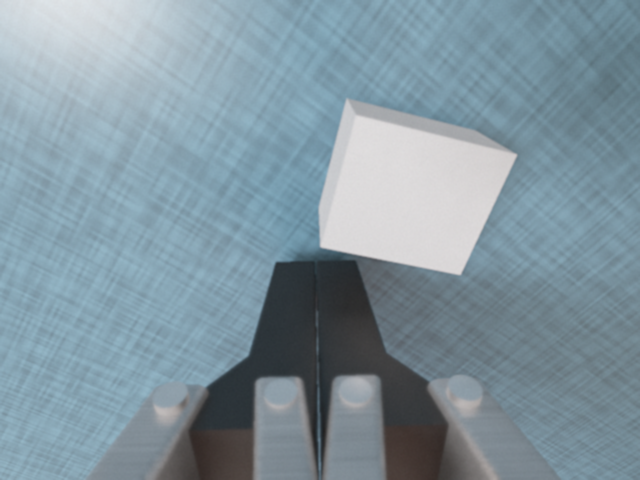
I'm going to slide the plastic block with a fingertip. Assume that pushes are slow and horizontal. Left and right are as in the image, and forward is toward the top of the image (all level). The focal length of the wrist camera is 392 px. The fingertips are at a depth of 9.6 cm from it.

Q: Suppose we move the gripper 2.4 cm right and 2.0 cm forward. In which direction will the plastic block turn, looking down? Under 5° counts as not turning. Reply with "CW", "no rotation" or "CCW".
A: CCW
